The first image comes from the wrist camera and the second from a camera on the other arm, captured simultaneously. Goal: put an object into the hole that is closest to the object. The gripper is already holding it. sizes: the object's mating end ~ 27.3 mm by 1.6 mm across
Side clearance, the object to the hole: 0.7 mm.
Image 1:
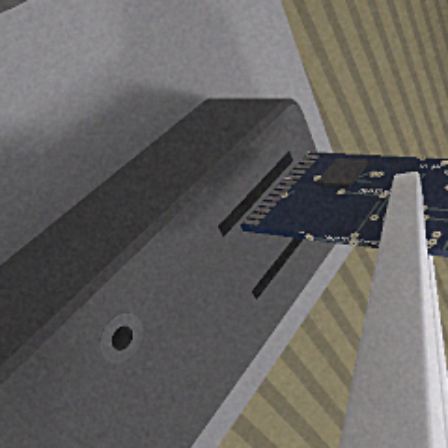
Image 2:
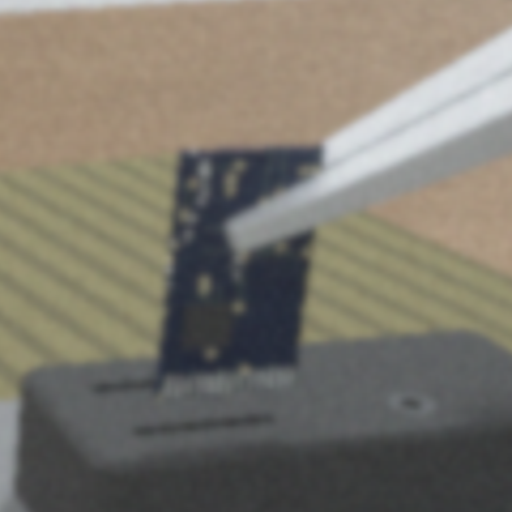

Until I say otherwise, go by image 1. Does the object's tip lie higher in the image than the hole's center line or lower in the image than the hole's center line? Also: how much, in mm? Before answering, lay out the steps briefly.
Tip at (277, 188), hole at (258, 191)
Gap along the axis ≈ 7.7 mm
Pushed straight in, it lands at (249, 186)
Its miss has a component of 4.0 px up in the image
Scale that way ≈ 4.48 px/mm
Offset = 4.0 / 4.48 = 0.9 mm
So: Higher, 0.9 mm

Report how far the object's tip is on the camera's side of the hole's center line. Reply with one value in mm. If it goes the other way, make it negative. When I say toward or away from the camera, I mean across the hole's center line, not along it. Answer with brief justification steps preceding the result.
Image 1: tip at (277, 188), hole at (258, 191)
Image 2: tip at (224, 391), hole at (204, 425)
Let g be the gap along the axis, d the offset away from image 1's camera, and s the offset downward in image 1
s ≈ -0.9 mm
In image 1 it looks 3.9 mm out along the axis: 0.77 g + 0.64 d = 3.9
In image 2 it looks 2.9 mm across the axis (right is positive): -0.98 d + 0.19 s = 2.9
Solving: g = 7.7 mm, d = -3.1 mm
So: 3.1
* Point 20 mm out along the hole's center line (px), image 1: (333, 197)
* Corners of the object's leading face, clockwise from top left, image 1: (308, 151), (310, 157), (242, 231), (239, 225)
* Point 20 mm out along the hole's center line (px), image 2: (216, 324)
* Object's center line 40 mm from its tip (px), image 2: (249, 179)
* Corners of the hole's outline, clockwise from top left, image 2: (129, 428), (270, 414), (278, 421), (136, 435)
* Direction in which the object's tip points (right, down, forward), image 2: [-0.04, 0.93, 0.36]
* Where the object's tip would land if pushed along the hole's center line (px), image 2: (220, 430)
